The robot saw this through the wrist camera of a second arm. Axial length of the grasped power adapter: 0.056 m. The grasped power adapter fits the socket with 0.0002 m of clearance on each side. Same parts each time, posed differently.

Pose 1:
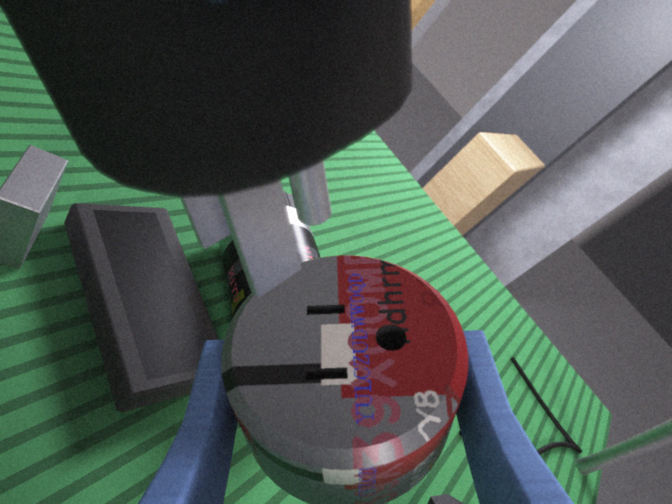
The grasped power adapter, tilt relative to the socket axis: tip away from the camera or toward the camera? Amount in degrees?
toward, 4°
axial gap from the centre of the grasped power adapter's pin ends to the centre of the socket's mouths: 0.0241 m

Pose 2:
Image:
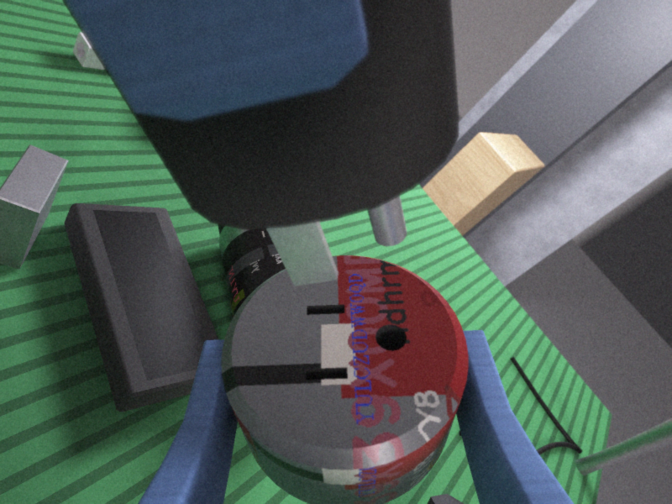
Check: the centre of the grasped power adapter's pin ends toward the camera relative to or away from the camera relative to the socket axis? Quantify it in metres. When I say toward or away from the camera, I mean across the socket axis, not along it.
away, 0.0051 m
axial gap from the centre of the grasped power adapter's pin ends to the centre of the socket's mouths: 0.0176 m

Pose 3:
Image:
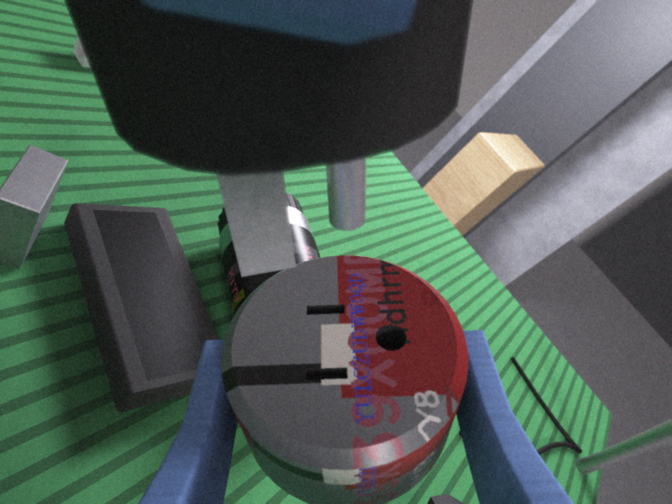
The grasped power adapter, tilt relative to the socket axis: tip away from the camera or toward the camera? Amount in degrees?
toward, 4°
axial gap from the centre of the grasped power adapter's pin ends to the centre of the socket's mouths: 0.0257 m

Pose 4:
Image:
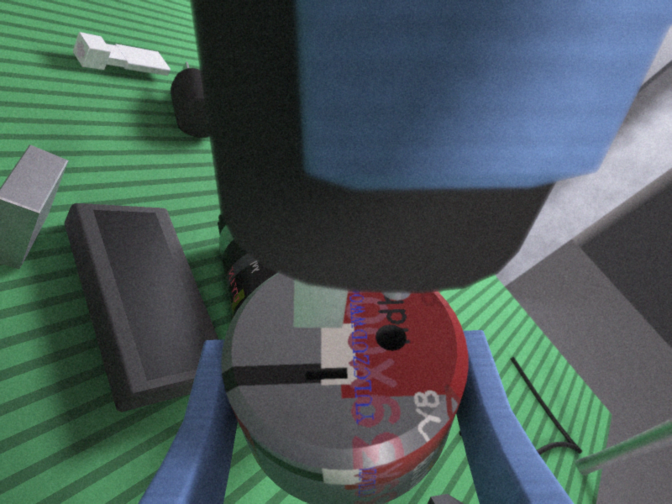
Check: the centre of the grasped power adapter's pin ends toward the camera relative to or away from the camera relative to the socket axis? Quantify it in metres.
toward, 0.0018 m
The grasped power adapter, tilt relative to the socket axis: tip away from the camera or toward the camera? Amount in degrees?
away, 1°
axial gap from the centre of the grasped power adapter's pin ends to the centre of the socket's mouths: 0.0155 m

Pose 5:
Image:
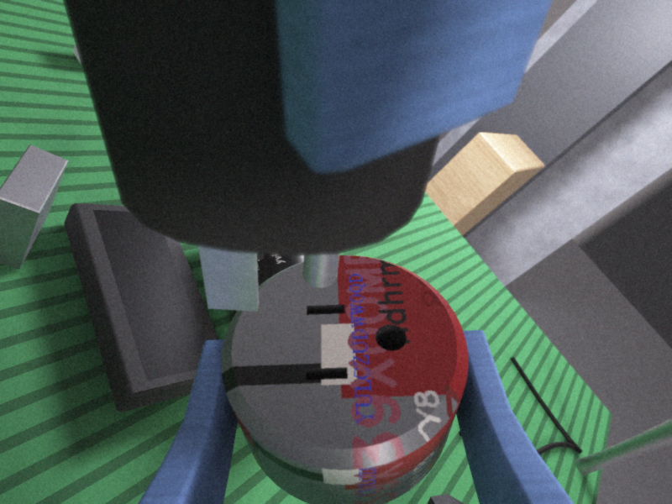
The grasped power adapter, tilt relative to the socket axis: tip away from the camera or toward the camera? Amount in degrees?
toward, 2°
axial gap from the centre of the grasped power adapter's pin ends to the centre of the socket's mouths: 0.0173 m

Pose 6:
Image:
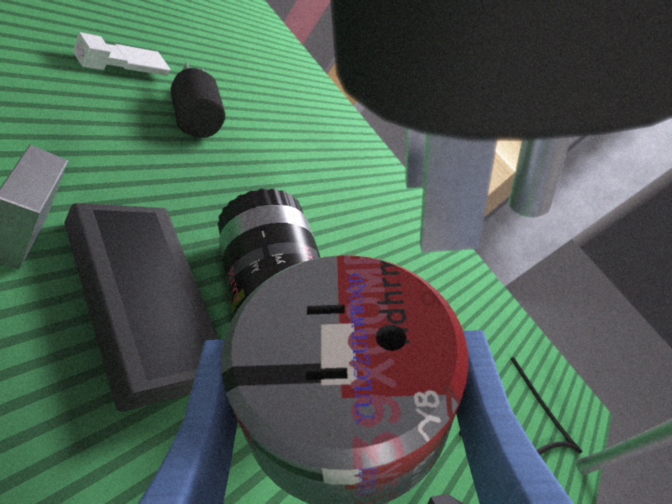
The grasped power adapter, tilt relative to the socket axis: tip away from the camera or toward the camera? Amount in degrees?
toward, 3°
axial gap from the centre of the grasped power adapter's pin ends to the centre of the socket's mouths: 0.0283 m
